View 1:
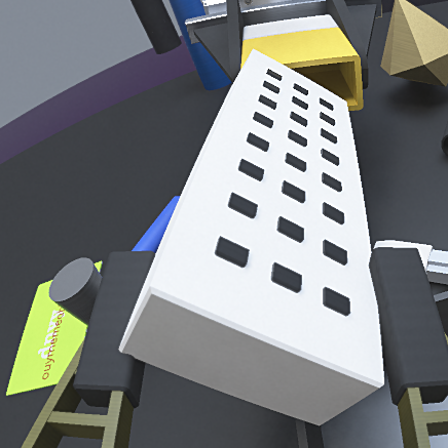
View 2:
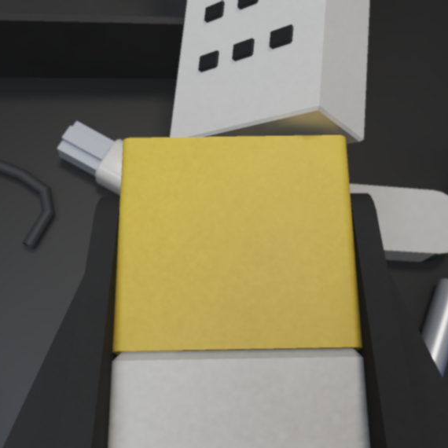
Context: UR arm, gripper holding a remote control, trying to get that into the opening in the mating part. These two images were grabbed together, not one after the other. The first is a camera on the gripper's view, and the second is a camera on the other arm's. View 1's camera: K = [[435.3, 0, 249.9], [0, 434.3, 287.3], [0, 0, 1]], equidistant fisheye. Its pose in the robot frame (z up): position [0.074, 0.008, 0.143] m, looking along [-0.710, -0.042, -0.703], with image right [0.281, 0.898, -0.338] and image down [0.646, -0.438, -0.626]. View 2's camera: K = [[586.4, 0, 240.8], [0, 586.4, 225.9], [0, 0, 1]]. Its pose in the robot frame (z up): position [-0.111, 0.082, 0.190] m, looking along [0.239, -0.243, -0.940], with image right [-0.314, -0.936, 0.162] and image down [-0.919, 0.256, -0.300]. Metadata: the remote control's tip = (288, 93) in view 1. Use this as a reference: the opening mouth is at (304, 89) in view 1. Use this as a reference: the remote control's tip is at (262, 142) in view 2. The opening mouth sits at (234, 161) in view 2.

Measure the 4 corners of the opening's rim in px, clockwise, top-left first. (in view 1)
(247, 75), (354, 61), (357, 105), (256, 118)
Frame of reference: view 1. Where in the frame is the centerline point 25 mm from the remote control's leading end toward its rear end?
(285, 120)
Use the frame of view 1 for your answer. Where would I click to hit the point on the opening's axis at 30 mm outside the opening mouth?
(314, 127)
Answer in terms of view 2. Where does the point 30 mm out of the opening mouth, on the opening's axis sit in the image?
(232, 37)
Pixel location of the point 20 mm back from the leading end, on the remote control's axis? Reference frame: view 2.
(269, 56)
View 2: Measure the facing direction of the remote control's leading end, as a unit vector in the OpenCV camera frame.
[-0.09, 0.97, -0.24]
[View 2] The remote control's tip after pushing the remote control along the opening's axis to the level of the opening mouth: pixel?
(262, 159)
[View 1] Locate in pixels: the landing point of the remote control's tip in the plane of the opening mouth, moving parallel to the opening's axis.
(287, 89)
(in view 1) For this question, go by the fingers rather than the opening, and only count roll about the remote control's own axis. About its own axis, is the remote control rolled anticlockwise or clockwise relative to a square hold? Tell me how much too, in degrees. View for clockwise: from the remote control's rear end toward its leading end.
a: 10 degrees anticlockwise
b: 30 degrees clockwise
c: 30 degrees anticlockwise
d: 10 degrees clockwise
b
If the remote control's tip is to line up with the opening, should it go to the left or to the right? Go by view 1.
right
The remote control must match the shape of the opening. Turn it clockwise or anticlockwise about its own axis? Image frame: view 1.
anticlockwise
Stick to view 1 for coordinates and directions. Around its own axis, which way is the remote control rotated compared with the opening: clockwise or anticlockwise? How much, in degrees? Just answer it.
38 degrees clockwise
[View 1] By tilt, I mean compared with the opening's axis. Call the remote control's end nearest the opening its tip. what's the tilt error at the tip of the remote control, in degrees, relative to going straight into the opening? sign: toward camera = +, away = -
-5°
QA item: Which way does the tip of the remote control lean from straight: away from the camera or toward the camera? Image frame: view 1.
The tip leans 5° away from the camera.
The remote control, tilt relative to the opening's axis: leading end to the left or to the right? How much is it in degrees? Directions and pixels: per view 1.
6 degrees right
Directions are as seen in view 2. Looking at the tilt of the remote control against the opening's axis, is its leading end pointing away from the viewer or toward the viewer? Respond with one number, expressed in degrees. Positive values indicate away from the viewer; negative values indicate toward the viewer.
4
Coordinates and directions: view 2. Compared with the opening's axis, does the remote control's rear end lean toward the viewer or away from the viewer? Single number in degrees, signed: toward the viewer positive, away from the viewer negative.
4
